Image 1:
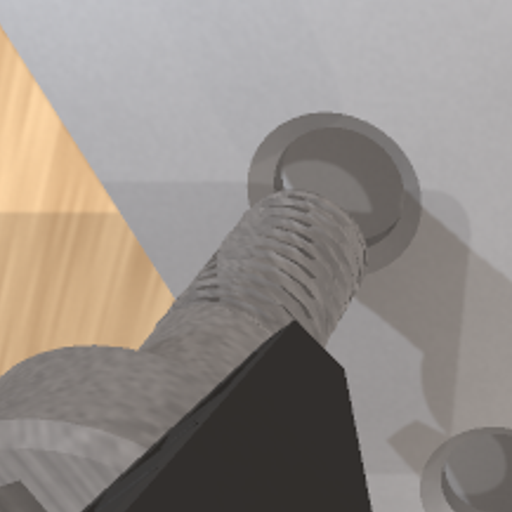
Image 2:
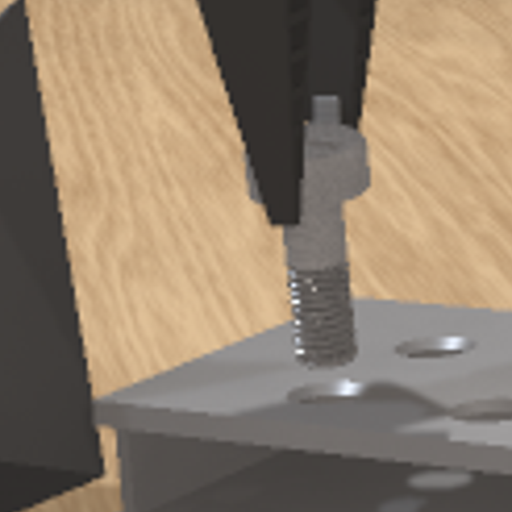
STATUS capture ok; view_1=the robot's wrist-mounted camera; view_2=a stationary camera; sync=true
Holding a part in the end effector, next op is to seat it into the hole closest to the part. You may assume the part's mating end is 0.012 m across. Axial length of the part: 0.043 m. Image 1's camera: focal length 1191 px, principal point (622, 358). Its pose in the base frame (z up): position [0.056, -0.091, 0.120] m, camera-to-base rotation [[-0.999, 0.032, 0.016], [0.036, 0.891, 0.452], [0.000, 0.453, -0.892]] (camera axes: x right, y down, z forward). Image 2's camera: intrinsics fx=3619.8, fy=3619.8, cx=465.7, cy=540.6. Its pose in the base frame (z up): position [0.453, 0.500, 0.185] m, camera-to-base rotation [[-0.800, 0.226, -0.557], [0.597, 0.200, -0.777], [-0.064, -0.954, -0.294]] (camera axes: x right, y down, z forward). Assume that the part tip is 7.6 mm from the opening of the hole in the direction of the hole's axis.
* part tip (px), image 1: (306, 245)
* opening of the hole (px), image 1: (334, 197)
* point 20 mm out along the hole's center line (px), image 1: (281, 279)
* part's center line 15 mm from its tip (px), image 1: (247, 334)
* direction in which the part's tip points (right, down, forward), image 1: [0.10, -0.55, 0.83]
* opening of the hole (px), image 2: (329, 393)
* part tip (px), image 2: (327, 357)
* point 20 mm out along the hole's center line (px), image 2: (321, 290)
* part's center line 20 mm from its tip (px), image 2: (316, 258)
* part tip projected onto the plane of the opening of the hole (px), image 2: (330, 396)
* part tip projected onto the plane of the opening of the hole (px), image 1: (325, 216)
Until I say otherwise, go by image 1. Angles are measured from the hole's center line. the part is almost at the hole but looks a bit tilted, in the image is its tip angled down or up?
its tip is angled up.
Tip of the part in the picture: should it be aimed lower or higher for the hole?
lower
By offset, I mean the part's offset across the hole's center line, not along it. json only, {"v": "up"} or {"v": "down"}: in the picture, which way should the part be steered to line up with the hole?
{"v": "up"}
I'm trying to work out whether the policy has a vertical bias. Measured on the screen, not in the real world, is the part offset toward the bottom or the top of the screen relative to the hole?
Bottom
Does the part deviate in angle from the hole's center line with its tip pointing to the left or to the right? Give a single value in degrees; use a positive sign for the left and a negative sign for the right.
-6
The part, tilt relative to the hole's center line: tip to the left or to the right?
right
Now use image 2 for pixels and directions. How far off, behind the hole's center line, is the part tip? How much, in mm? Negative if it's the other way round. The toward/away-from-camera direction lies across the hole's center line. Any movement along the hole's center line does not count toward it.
-2.2
